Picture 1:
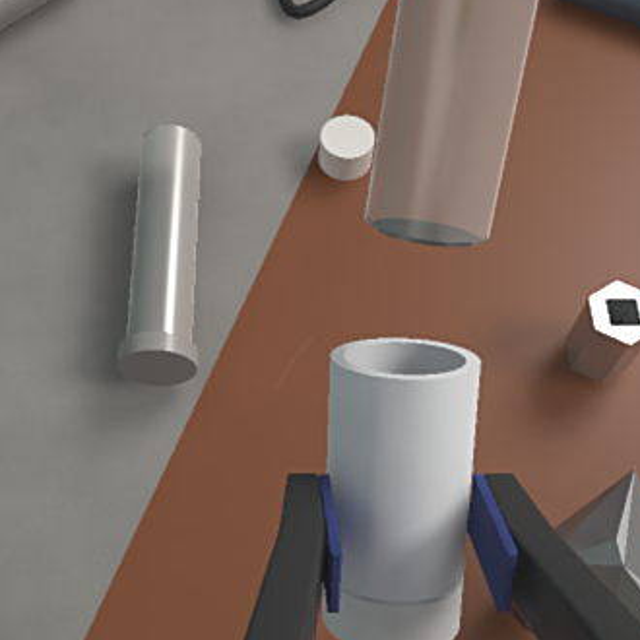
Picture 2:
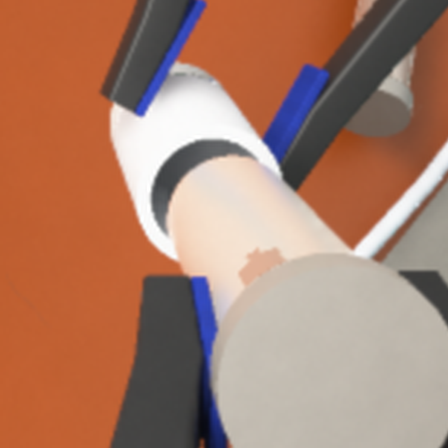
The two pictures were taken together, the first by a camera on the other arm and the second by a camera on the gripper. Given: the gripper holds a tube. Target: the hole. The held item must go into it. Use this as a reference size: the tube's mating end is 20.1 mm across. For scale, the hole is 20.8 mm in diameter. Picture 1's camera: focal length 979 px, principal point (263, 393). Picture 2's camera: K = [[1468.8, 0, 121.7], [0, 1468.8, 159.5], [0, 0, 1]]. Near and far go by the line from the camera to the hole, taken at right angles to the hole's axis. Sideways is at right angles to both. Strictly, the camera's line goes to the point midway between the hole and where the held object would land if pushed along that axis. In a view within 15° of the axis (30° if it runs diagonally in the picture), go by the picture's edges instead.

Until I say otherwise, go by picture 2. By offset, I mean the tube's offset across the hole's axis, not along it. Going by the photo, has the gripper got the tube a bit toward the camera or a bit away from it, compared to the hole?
A bit toward the camera, 3 mm.
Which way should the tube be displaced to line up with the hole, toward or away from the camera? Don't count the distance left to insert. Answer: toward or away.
away
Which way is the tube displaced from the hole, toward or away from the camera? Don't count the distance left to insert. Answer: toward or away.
toward
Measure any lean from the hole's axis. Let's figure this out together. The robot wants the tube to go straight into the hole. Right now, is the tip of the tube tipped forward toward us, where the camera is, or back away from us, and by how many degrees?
Back away from us, 8 degrees.
